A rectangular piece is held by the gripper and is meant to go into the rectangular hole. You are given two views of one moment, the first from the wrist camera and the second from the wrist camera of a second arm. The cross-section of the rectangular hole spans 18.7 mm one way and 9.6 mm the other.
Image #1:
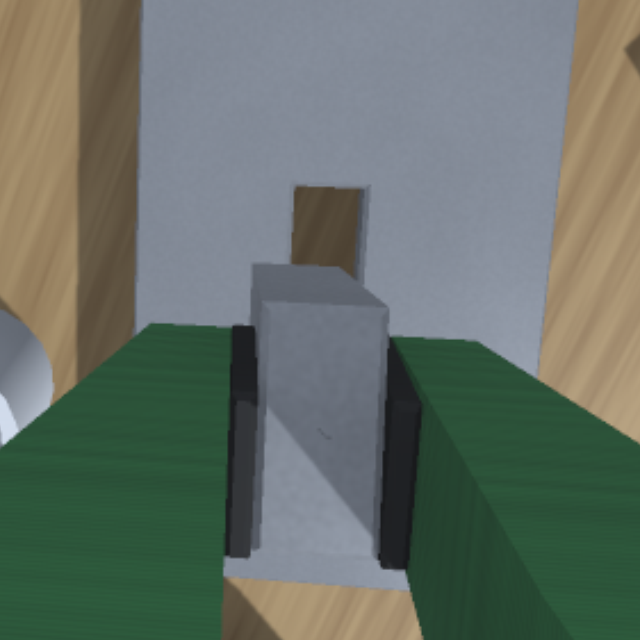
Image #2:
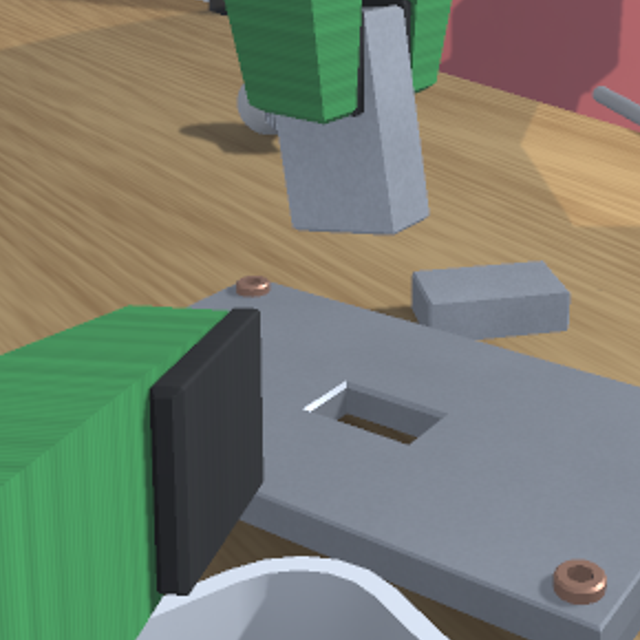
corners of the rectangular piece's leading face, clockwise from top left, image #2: (299, 230), (332, 215), (424, 219), (393, 235)
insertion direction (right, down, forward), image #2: [-0.04, 0.96, 0.29]
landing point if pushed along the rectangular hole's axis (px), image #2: (361, 433)
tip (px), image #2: (361, 225)
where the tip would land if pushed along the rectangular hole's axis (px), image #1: (278, 265)
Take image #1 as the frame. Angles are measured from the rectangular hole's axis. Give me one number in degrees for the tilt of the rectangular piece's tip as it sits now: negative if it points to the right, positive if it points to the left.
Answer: +3°
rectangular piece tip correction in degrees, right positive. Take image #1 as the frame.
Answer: 3
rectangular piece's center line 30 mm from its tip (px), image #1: (319, 430)
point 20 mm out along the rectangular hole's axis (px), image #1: (341, 294)
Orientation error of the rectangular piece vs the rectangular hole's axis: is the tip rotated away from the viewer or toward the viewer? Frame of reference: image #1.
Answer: away
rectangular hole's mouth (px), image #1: (325, 253)
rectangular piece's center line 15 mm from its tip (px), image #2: (346, 123)
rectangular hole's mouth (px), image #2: (375, 411)
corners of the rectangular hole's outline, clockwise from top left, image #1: (294, 186), (365, 189), (356, 318), (287, 314)
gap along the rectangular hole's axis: 33.7 mm
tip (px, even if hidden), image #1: (291, 349)
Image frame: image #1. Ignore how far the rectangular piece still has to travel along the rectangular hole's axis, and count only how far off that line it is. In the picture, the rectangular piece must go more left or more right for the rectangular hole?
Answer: More right
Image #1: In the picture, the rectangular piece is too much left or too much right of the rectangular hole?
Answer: Too much left
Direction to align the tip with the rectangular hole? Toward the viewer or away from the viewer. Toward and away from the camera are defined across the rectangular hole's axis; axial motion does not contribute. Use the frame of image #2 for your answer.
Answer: away
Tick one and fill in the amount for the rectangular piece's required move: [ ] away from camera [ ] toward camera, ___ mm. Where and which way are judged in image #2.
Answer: Away from camera, 6.5 mm
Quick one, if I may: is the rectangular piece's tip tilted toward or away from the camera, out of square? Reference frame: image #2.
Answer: Toward
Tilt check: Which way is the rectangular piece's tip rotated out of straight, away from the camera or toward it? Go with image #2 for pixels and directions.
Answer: The tip is rotated 6° toward the camera.
